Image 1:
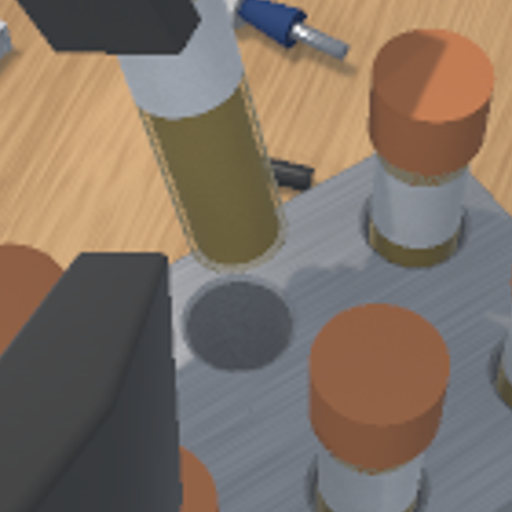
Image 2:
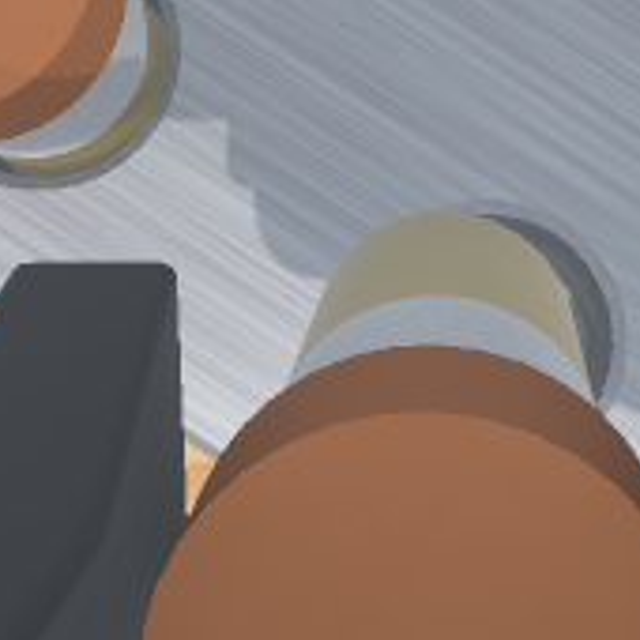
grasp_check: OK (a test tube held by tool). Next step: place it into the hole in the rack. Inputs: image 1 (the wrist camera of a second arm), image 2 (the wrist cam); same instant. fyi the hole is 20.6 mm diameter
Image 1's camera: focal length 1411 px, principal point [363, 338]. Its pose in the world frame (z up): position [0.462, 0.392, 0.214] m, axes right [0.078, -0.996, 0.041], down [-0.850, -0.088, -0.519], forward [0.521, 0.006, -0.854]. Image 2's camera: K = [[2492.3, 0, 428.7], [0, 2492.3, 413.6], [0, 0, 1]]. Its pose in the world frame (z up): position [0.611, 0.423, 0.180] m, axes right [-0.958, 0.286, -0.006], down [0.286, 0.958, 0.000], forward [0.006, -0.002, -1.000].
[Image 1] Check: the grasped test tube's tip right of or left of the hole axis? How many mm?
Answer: 1 mm right
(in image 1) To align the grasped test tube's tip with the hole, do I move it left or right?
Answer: Left
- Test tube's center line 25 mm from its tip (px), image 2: [439, 408]
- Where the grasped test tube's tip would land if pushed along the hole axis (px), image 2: [444, 348]
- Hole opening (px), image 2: [485, 341]
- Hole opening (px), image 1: [239, 322]
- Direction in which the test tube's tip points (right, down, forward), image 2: [0.02, -0.20, 0.98]
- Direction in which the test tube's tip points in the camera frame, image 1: [0.14, 0.58, 0.80]
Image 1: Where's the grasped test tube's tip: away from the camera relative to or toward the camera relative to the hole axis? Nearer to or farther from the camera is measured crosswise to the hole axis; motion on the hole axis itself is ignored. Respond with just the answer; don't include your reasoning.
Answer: Away
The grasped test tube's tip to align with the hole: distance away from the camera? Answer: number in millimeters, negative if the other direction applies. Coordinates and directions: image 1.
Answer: -3
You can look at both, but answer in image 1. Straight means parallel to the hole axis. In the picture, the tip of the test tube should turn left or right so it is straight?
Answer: left
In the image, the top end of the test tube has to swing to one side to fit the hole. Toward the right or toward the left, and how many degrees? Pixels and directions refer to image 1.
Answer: Toward the right, 10°
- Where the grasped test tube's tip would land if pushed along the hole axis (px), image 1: [243, 308]
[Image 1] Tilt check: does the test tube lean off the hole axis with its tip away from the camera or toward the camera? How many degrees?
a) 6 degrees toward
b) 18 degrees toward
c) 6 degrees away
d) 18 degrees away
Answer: a
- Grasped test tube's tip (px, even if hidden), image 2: [444, 339]
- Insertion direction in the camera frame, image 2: [0.01, 0.00, 1.00]
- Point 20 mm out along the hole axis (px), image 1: [235, 264]
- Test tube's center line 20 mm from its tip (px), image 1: [214, 161]
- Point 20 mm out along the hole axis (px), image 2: [489, 333]
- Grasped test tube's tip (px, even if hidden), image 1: [239, 237]
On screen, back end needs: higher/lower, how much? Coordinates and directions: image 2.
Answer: Higher, 11°
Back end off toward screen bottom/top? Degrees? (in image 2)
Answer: Toward screen bottom, 11°
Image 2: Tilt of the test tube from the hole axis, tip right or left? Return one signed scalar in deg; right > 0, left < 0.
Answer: +1
